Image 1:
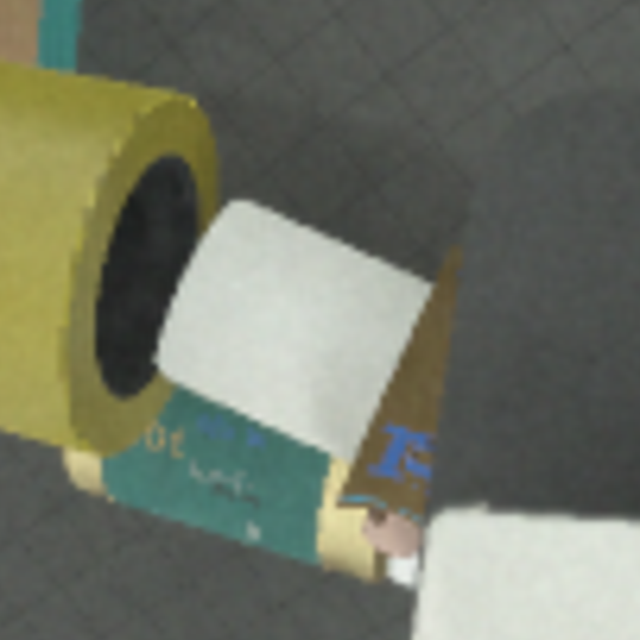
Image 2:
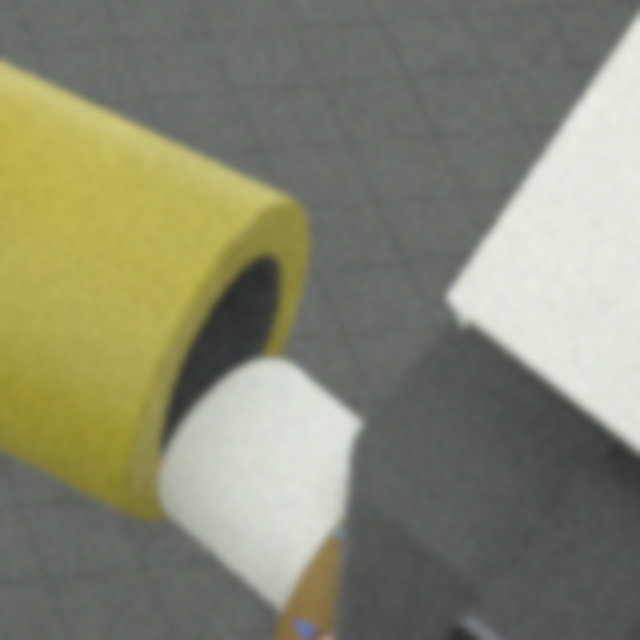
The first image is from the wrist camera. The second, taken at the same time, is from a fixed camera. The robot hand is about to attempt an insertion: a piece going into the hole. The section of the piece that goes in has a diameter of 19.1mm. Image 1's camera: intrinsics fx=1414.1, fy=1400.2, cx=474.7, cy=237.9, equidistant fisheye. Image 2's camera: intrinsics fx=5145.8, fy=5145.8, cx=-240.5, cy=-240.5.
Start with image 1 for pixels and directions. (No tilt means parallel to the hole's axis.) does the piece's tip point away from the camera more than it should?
no
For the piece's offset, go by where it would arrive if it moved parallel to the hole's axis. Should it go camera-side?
Yes.
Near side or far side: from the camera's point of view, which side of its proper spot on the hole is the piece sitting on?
Far side
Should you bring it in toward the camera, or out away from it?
In toward the camera
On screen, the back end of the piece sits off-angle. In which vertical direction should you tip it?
Up
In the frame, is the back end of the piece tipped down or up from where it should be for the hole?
down
